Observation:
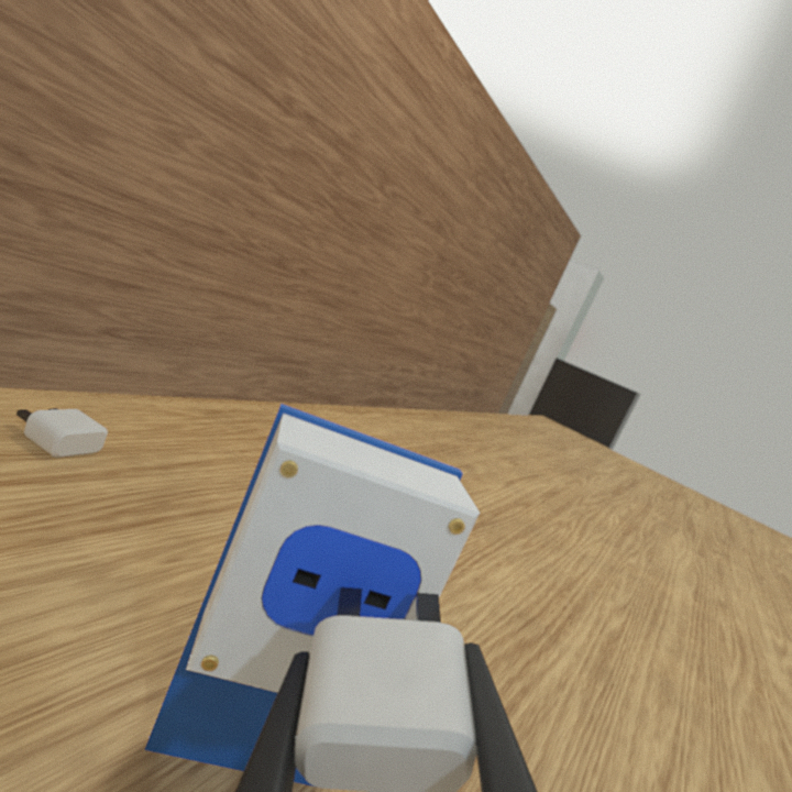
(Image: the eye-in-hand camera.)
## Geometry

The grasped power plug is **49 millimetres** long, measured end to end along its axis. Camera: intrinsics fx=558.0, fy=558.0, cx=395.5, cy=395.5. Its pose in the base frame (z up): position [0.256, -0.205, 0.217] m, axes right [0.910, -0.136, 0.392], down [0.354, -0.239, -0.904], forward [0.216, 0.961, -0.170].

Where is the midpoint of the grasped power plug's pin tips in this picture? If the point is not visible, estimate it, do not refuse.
[389, 594]
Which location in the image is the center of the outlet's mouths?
[342, 589]
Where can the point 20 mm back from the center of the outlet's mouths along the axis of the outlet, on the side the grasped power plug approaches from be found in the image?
[346, 634]
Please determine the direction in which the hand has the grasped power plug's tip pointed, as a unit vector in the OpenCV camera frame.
[0.01, -0.42, 0.91]
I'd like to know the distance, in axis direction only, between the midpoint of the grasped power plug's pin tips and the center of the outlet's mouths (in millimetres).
2.2
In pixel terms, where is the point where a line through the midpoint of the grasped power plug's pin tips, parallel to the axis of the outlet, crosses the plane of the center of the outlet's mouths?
[388, 590]
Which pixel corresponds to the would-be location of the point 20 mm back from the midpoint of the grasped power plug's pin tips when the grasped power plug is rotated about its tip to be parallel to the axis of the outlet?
[398, 640]
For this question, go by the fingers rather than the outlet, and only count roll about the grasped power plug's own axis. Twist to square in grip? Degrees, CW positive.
-10°
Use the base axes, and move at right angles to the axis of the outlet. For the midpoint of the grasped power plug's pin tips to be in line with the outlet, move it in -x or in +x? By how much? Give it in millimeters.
12.7 mm -x
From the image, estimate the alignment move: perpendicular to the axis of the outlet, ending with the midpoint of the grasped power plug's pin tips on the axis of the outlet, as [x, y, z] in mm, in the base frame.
[-12.7, 0.0, -4.0]
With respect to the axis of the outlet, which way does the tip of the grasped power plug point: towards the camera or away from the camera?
towards
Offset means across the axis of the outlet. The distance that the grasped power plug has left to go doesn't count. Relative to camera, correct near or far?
Near
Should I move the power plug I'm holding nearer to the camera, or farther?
I should move it nearer.
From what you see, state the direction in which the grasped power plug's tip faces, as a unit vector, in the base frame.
[0.05, 0.97, 0.23]
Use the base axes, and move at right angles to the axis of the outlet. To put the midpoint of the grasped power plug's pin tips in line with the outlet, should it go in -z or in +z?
-z
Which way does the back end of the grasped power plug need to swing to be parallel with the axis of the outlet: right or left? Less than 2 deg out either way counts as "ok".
right
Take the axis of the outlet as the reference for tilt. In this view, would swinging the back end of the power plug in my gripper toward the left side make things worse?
Yes
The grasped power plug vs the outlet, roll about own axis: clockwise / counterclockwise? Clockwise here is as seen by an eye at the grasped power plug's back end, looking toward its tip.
counterclockwise
